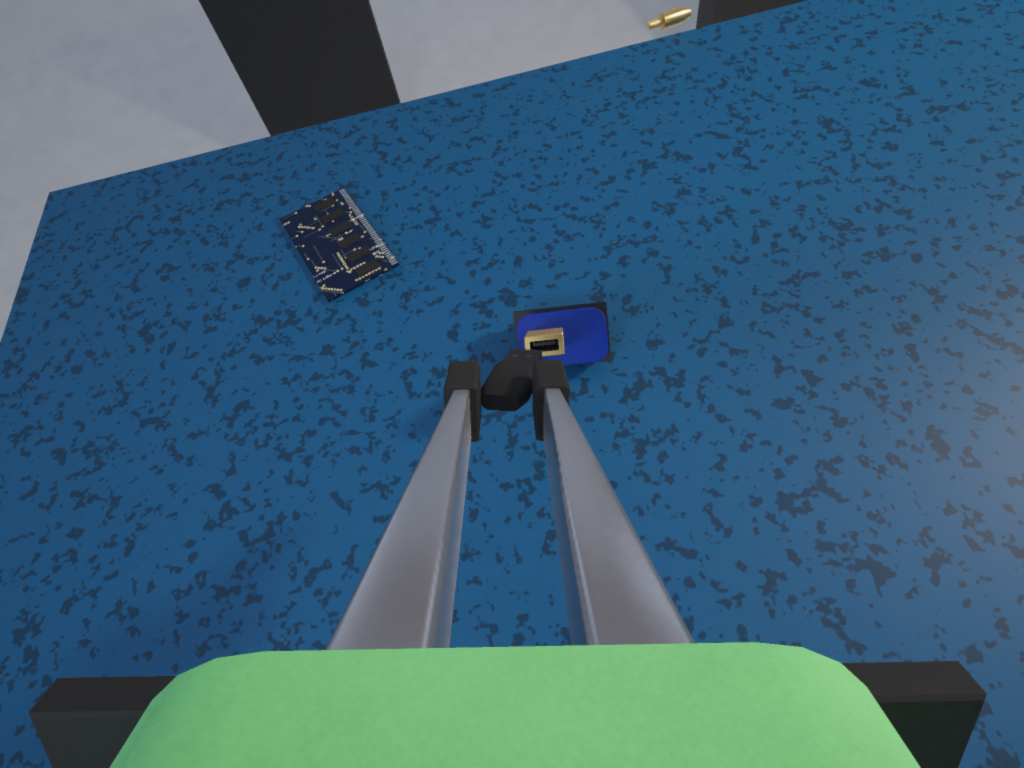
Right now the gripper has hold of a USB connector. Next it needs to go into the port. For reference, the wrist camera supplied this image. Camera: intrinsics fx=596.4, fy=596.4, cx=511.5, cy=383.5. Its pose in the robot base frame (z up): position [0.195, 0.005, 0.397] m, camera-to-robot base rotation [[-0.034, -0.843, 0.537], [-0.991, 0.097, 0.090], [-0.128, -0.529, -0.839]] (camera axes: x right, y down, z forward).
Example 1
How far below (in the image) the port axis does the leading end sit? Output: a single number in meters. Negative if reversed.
-0.001
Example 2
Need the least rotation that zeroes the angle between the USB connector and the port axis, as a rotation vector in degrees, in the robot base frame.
[10, 18, 9]
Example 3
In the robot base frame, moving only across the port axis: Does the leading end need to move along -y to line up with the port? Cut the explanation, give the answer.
Yes
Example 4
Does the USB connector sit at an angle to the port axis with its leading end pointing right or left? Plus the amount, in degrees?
11.2 degrees right
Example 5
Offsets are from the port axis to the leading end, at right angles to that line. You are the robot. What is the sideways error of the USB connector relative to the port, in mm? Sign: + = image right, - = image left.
-6 mm
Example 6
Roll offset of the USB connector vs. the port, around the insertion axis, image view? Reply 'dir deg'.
cw 4.6
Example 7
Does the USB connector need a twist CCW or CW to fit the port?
It needs a 4.6° twist CCW.
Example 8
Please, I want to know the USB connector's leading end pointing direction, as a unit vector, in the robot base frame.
[0.85, -0.23, -0.48]
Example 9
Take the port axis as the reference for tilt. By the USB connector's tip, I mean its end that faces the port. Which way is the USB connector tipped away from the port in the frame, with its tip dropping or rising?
rising
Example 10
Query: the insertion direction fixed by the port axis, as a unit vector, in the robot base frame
[0.67, 0.00, -0.74]
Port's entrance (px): (544, 345)
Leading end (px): (526, 354)
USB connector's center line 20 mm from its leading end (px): (511, 381)
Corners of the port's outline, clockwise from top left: (529, 341), (558, 338), (559, 350), (530, 352)
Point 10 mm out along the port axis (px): (543, 348)
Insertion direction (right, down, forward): [0.07, -0.17, 0.98]
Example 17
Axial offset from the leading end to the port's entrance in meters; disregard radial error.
Unclear when looking along the axis: probably 0.018 to 0.045 m. A side view would help.
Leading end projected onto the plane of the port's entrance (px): (530, 343)
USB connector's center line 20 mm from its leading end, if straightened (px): (523, 362)
